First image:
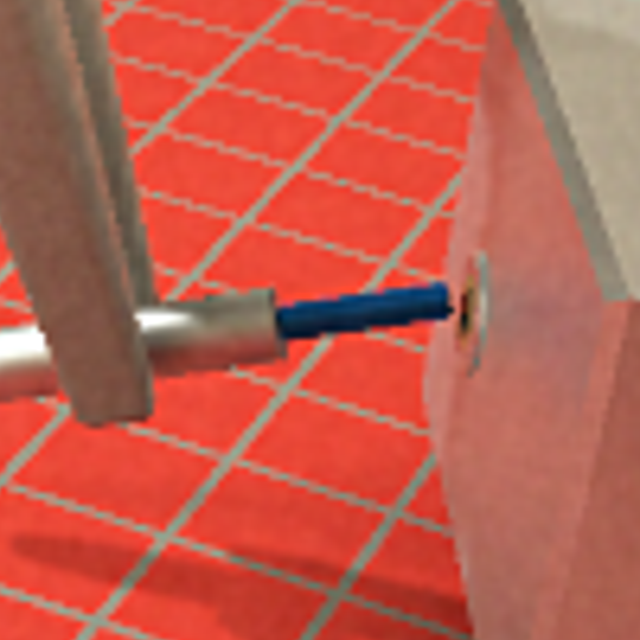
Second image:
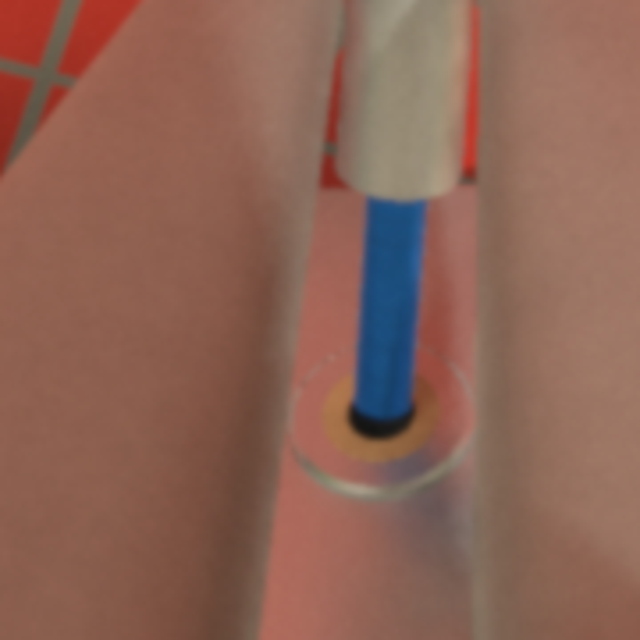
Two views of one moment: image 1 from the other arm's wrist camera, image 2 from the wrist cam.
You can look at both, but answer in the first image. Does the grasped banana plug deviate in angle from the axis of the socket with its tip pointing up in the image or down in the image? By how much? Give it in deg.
up, 15°
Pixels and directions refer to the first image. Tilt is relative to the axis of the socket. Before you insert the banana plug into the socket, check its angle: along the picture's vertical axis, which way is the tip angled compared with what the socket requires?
Up
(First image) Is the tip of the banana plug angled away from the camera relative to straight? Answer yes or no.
no
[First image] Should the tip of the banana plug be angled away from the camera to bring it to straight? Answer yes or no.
yes
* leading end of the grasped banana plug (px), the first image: (450, 300)
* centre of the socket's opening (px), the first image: (467, 312)
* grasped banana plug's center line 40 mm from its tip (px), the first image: (73, 354)
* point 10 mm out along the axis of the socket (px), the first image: (371, 300)
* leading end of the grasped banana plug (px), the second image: (382, 408)
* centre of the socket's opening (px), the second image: (381, 412)
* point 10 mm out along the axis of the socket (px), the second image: (367, 320)
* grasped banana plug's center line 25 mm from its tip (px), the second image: (405, 70)
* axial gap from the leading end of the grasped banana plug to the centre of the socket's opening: 2 mm
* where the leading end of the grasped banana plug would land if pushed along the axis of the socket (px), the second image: (384, 424)
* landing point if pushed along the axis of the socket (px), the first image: (468, 302)
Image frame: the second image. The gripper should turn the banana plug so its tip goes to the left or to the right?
So the tip goes to the right.
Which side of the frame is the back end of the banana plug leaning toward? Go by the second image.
Right
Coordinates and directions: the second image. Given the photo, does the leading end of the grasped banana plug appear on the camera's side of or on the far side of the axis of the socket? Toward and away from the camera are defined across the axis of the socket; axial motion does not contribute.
camera's side
